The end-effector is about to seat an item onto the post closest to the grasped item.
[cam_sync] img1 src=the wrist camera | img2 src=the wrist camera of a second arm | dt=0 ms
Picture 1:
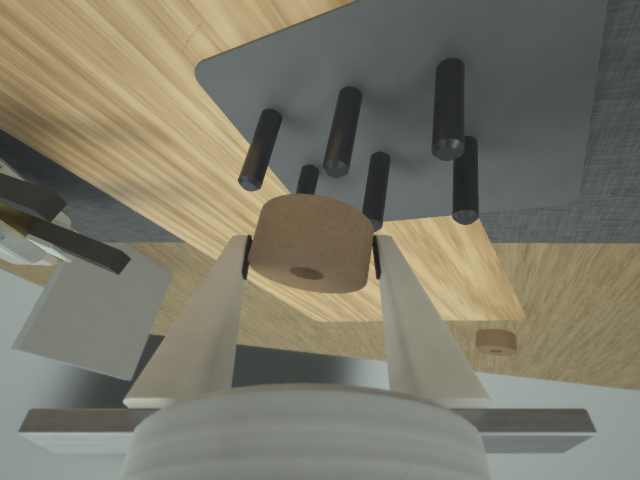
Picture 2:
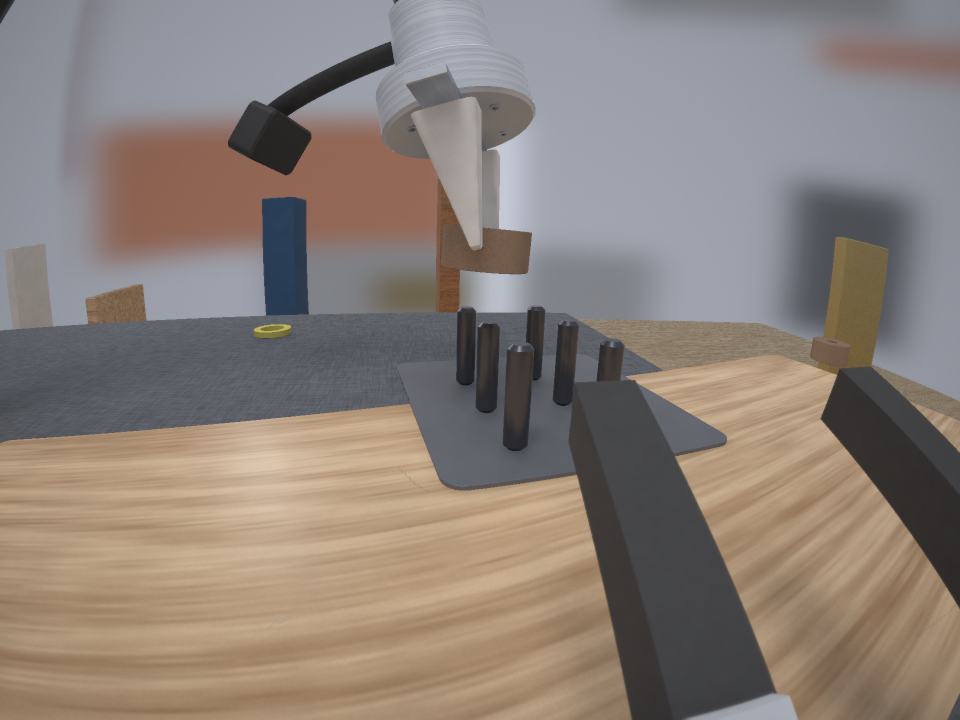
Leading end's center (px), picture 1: (317, 224)
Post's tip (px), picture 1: (334, 172)
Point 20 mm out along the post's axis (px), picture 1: (326, 213)
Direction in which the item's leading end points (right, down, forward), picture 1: [0.18, -0.90, 0.41]
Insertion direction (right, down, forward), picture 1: [0.18, -0.87, 0.46]
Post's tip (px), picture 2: (489, 322)
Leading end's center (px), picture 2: (484, 268)
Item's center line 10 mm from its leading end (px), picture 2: (486, 248)
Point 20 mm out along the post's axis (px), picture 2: (490, 282)
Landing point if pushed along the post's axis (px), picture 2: (482, 322)
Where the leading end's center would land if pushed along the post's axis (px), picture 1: (329, 167)
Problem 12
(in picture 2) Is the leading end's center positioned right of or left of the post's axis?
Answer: Left
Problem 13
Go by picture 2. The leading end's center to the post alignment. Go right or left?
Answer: Right
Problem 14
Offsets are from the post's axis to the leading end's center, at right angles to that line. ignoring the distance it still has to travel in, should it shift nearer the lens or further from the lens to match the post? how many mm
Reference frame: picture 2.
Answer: further from the lens, 2 mm
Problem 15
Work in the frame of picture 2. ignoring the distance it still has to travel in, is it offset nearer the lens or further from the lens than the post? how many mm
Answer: nearer the lens, 2 mm
